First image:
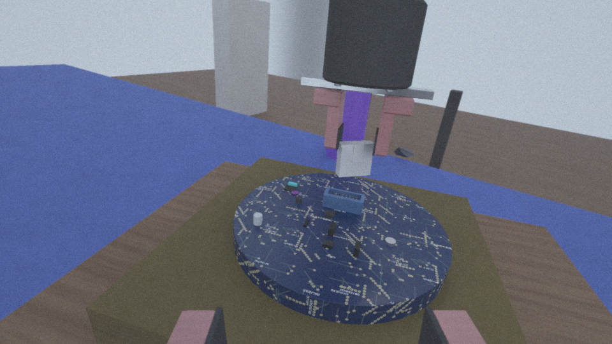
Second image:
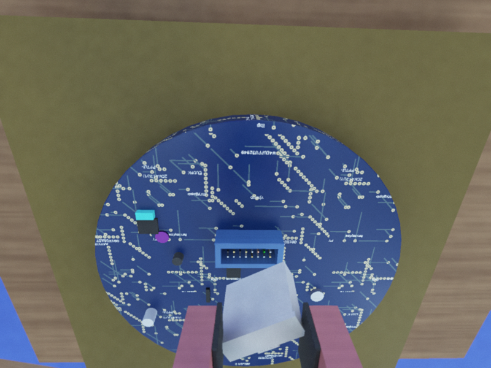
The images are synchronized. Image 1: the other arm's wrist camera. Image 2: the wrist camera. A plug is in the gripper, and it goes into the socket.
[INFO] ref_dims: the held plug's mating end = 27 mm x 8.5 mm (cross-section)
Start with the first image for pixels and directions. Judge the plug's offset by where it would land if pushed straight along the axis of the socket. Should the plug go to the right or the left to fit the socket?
It should go to the left.
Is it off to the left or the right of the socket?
right
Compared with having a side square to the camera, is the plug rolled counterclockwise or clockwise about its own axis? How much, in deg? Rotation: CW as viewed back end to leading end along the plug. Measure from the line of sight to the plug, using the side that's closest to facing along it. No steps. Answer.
Counterclockwise, 25°
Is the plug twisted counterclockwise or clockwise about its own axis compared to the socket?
Counterclockwise
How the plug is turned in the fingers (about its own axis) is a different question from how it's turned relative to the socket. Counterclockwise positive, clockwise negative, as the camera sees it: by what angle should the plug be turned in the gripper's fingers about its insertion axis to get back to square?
-29°
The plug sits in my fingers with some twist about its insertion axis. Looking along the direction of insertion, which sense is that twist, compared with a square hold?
Counterclockwise
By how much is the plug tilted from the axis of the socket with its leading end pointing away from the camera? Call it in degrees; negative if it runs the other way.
-2
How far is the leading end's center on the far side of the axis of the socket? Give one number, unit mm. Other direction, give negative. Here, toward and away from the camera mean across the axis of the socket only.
+2.2
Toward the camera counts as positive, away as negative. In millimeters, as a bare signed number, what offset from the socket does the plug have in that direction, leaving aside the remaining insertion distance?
-2.2
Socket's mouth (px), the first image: (344, 194)
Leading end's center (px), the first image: (352, 174)
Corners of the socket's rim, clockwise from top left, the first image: (329, 188), (361, 195), (360, 200), (327, 193)
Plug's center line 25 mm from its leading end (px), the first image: (355, 145)
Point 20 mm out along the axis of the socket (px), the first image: (348, 173)
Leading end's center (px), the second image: (259, 280)
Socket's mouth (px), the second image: (249, 256)
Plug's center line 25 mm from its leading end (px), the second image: (260, 333)
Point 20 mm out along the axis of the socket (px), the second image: (250, 287)
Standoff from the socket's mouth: 18.4 mm
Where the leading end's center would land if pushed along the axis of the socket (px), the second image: (256, 252)
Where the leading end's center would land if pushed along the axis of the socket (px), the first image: (349, 193)
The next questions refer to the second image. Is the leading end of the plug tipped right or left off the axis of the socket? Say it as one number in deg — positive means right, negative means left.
+3
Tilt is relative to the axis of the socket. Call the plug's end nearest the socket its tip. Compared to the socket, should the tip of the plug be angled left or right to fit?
Left.
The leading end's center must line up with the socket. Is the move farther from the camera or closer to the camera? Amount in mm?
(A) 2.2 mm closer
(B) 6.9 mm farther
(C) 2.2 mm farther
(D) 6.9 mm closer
C
